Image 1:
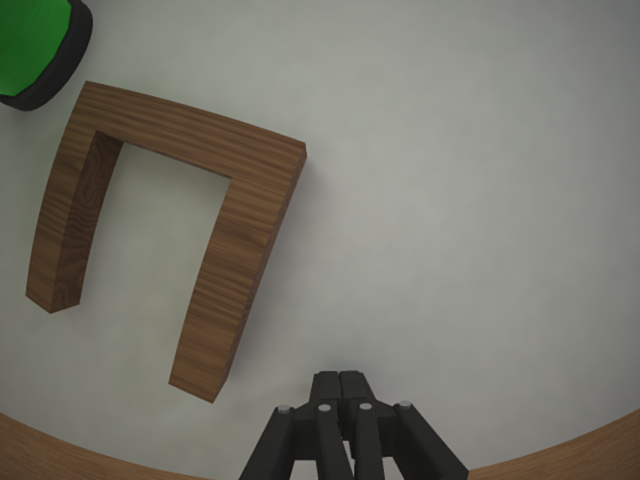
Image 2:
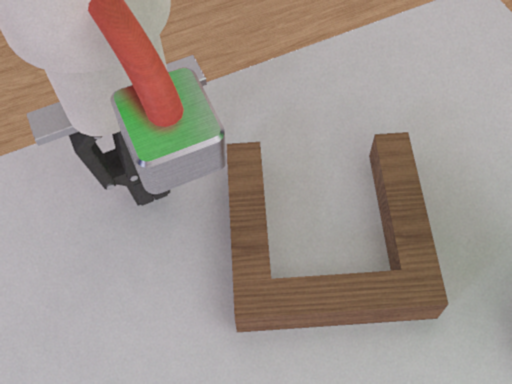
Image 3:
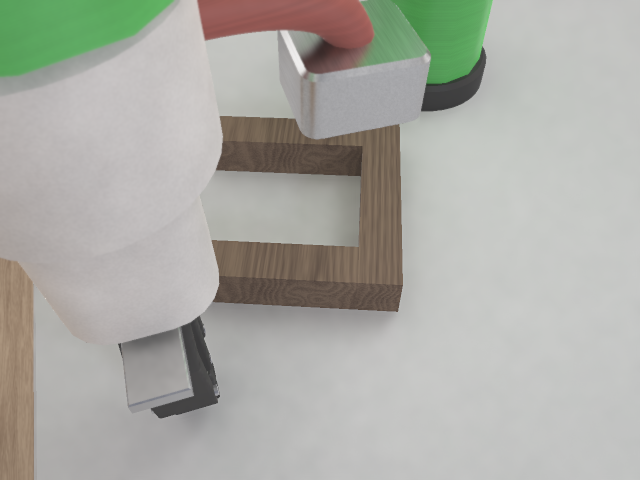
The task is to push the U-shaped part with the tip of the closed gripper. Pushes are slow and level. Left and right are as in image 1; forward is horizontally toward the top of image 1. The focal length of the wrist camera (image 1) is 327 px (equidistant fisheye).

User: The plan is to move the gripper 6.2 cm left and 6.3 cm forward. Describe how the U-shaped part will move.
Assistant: It slides along with almost no turn.

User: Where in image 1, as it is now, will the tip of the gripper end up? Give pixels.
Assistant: [204, 263]

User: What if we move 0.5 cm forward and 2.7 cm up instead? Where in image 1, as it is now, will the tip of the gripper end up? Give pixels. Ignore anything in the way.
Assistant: [342, 412]
